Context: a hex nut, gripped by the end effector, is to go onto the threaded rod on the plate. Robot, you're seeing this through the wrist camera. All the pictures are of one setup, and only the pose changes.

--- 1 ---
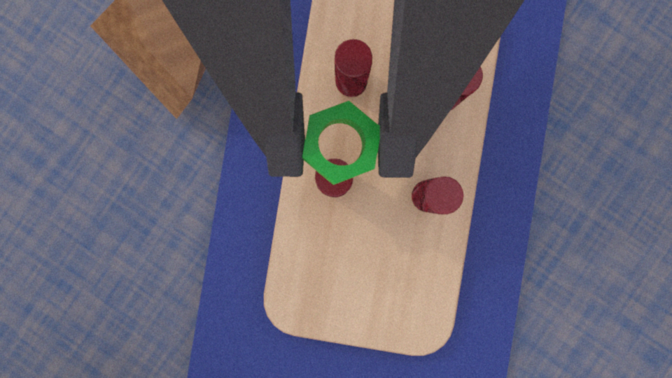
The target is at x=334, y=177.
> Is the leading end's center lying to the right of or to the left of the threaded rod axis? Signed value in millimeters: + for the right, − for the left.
1.5
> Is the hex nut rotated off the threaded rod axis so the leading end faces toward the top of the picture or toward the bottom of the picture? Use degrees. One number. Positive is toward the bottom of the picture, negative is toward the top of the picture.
-0.1
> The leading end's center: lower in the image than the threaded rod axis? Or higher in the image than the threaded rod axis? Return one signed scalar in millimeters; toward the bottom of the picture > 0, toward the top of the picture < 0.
-7.0
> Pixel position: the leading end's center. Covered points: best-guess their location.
x=339, y=145
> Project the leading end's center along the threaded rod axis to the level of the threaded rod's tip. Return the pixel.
x=339, y=149
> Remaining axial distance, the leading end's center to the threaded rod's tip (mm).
Unclear from nearly end-on: probably 0 to 16 mm. A look from the side would settle it.

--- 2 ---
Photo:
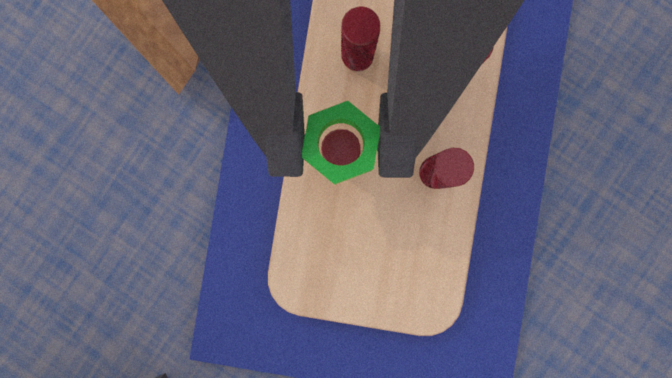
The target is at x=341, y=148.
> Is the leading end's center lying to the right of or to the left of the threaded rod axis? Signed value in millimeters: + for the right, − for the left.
0.0
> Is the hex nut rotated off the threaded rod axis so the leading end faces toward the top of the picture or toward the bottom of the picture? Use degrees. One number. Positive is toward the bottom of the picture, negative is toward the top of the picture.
0.0
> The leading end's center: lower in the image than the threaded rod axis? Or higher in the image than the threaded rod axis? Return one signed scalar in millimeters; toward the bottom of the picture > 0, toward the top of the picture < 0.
0.0
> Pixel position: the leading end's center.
x=341, y=145
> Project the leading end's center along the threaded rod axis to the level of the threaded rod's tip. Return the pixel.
x=341, y=148
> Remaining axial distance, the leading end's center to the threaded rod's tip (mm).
Unclear from nearly end-on: probably 0 to 11 mm. A look from the side would settle it.

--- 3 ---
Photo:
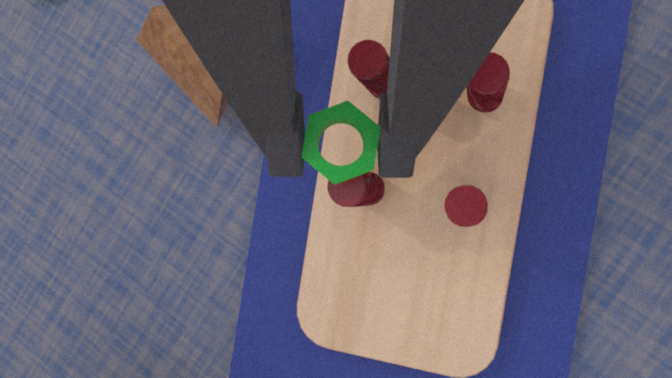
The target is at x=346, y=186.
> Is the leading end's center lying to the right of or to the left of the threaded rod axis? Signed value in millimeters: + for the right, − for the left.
-0.3
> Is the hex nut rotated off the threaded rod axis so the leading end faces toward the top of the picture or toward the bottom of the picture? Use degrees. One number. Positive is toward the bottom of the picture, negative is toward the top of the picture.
0.1
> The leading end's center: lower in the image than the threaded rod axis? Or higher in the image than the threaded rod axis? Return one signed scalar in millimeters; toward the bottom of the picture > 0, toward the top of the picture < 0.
-9.5
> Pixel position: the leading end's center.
x=341, y=145
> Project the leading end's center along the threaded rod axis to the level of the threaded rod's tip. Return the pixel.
x=345, y=147
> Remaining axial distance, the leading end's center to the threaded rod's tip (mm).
Unclear from nearly end-on: probably 0 to 8 mm. A look from the side would settle it.

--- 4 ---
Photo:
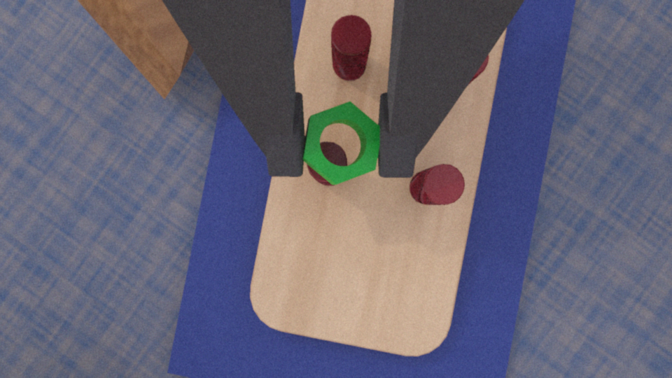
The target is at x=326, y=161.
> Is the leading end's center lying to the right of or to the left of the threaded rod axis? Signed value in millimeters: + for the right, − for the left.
2.8
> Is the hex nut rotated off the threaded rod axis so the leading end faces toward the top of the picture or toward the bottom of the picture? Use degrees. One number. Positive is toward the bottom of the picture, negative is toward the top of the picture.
-1.6
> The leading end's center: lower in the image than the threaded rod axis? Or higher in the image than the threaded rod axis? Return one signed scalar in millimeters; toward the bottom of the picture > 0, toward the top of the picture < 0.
-3.6
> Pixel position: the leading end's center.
x=338, y=145
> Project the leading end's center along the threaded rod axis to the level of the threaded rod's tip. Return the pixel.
x=338, y=146
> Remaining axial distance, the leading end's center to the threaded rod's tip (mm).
Unclear from nearly end-on: probably 0 to 6 mm. A look from the side would settle it.

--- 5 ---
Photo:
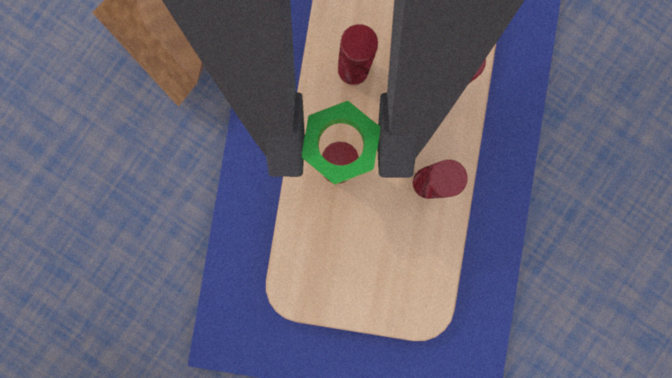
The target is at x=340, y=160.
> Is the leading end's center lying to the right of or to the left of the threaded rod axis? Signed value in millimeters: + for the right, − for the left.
-0.3
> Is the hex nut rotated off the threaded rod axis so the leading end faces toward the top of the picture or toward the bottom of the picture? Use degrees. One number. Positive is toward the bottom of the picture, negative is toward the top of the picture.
-0.8
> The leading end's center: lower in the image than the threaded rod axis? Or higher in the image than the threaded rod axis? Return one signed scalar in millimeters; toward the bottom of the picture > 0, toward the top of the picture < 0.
-2.3
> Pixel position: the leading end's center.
x=341, y=145
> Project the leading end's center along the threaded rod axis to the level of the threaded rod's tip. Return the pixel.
x=339, y=151
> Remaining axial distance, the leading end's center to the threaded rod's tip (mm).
Unclear from nearly end-on: probably 1 to 17 mm. A look from the side would settle it.

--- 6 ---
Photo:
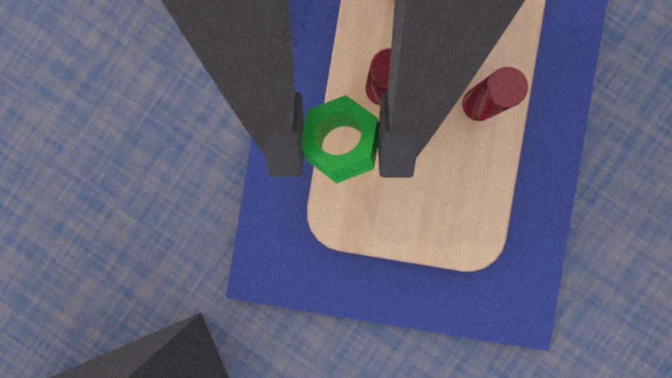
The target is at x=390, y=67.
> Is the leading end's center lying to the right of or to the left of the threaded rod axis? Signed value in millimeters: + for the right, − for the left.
-11.2
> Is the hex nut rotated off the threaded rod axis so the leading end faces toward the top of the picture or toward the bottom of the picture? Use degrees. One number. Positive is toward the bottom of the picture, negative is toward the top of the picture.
17.5
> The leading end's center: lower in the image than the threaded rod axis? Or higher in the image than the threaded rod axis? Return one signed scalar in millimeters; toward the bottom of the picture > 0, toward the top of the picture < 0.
19.0
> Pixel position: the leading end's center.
x=343, y=146
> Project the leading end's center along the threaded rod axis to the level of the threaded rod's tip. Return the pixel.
x=343, y=147
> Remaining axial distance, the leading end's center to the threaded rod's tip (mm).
Unclear from nearly end-on: probably 0 to 7 mm. A look from the side would settle it.

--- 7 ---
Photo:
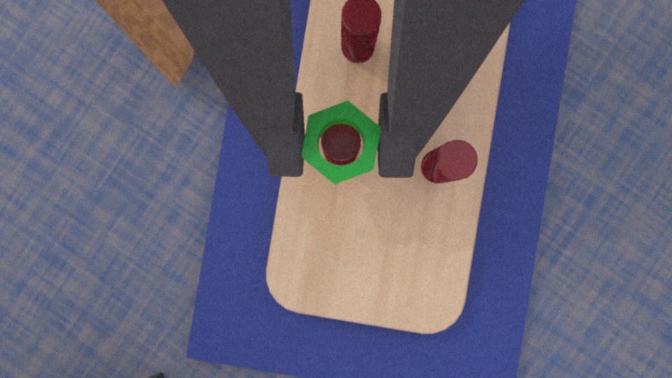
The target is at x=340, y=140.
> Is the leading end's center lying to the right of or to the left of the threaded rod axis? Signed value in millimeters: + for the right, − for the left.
0.0
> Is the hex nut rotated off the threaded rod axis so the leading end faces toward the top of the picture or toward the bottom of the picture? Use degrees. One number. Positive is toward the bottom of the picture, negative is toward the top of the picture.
0.0
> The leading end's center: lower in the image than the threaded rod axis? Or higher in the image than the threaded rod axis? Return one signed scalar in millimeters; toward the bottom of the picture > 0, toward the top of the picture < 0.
1.5
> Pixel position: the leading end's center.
x=341, y=145
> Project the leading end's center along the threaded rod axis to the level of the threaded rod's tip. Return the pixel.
x=341, y=147
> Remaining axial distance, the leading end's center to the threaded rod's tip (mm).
Unclear from nearly end-on: probably 0 to 8 mm. A look from the side would settle it.
